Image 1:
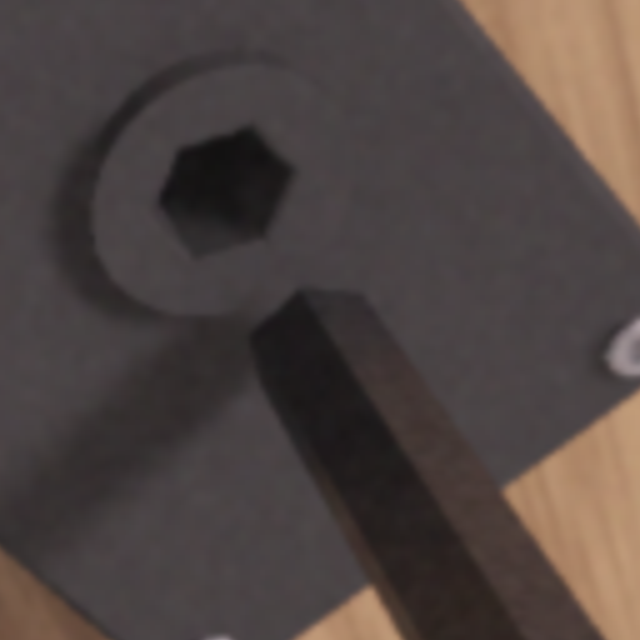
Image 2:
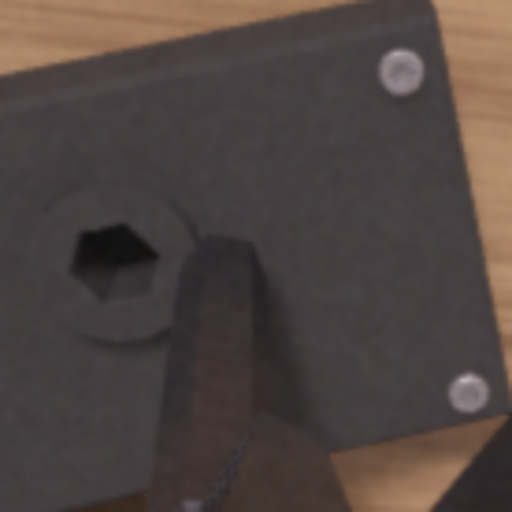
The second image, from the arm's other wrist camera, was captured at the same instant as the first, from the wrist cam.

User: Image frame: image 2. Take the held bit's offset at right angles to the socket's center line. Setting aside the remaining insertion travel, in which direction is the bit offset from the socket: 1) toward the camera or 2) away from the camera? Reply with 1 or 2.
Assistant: 1
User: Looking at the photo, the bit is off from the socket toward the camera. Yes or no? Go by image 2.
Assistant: Yes
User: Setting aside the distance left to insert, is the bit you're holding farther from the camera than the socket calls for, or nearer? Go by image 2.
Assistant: Nearer
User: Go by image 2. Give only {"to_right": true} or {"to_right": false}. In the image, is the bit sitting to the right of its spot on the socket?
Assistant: {"to_right": true}
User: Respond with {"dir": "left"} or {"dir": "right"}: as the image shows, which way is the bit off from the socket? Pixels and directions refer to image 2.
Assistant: {"dir": "right"}
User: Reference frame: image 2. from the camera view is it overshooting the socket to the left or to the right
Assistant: to the right
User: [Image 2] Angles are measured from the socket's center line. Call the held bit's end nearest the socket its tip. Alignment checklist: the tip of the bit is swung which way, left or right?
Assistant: left
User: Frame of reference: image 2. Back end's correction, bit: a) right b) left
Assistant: b
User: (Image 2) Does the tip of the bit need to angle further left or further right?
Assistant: Further right
